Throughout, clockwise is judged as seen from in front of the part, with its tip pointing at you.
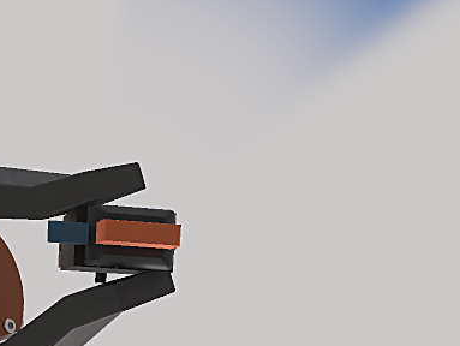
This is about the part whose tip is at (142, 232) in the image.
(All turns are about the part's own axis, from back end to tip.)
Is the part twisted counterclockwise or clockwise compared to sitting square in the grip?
clockwise
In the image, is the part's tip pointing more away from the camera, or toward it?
toward
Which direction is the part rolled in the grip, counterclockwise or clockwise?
clockwise
